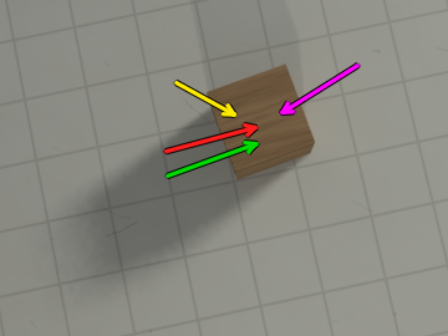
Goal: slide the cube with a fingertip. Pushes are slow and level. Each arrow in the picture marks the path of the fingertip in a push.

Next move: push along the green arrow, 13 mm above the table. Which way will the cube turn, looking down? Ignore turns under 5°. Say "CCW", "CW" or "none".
CCW
